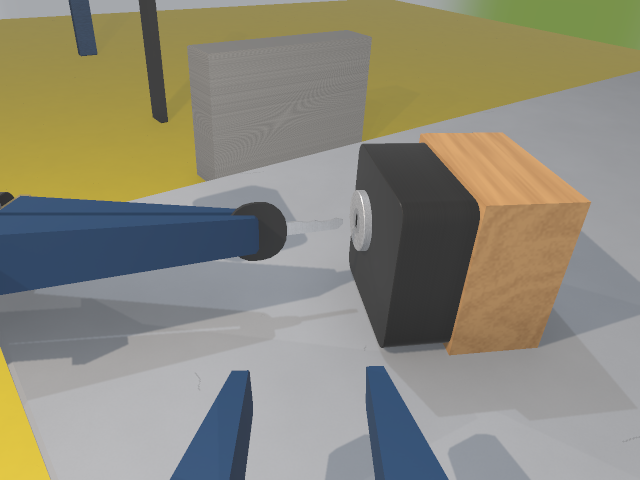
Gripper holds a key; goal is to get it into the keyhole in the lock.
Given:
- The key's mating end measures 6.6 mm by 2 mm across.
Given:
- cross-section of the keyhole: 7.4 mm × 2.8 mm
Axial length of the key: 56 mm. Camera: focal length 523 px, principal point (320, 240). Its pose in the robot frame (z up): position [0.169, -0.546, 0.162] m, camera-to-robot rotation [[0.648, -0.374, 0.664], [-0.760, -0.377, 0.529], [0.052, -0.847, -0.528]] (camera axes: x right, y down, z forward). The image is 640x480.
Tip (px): (342, 221)
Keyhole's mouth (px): (356, 220)
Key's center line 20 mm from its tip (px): (303, 226)
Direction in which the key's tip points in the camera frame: [0.95, -0.13, 0.27]
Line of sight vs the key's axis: 72 degrees
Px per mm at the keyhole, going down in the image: 2.0
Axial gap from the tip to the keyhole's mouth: 7.1 mm
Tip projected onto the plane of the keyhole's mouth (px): (356, 220)
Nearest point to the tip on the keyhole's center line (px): (342, 221)
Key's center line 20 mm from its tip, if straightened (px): (302, 222)
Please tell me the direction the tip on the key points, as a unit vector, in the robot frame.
[0.84, -0.54, 0.01]
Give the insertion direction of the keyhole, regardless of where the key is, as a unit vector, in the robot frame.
[0.77, -0.64, 0.00]
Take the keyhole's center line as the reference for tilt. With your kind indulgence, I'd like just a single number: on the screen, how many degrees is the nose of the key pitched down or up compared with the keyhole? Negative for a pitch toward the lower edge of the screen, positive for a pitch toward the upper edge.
+4°
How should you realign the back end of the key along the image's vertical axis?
Tilt it up
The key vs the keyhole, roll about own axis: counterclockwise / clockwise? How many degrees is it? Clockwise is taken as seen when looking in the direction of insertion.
Hard to tell from this view: probably between 3 degrees clockwise and 32 degrees counterclockwise. I'd look again from closer, or from another side.
